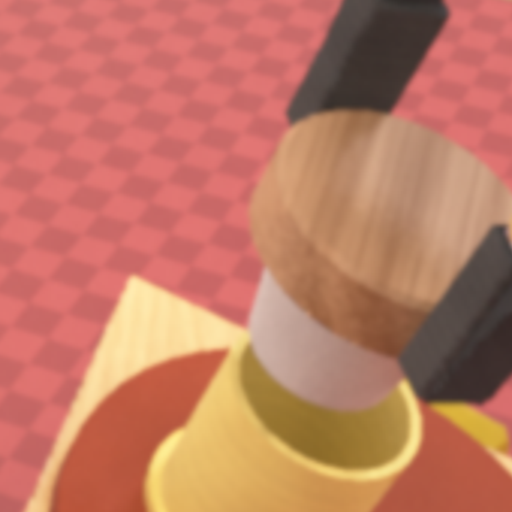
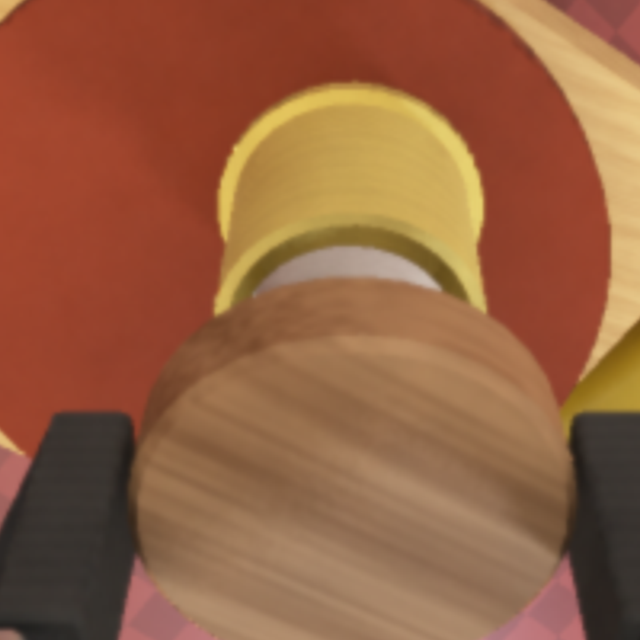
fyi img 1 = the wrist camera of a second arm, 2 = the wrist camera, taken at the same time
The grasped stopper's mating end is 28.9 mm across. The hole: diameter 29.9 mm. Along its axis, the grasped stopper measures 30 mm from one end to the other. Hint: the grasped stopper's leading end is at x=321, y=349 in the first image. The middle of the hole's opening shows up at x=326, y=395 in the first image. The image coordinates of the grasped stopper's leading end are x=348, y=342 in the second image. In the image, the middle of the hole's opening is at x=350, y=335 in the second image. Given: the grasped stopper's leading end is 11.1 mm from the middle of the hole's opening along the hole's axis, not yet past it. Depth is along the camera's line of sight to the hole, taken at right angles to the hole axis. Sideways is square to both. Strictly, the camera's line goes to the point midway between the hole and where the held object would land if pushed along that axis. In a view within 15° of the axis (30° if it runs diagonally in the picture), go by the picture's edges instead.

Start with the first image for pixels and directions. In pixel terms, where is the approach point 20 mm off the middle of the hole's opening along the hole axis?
x=384, y=310

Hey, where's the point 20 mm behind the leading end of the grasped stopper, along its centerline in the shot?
x=380, y=255

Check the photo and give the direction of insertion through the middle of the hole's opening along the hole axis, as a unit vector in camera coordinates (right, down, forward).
[-0.32, 0.60, 0.73]

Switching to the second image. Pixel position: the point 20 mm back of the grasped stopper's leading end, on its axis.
x=351, y=458

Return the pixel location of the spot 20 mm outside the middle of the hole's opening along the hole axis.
x=350, y=439

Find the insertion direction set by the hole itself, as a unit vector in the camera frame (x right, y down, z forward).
[0.00, -0.61, 0.79]

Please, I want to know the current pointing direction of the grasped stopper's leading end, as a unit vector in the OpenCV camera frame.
[-0.02, -0.61, 0.79]

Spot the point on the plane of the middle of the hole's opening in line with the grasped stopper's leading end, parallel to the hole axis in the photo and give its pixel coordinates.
x=348, y=289

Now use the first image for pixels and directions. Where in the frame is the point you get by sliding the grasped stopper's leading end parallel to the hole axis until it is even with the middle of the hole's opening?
x=291, y=395

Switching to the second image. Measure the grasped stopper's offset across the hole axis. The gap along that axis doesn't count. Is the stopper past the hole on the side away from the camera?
No

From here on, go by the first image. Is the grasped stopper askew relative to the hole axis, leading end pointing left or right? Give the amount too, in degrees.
0.8° right

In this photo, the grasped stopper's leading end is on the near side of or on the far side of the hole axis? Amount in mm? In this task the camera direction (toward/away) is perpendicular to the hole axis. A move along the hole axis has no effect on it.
4.7 mm to the near side
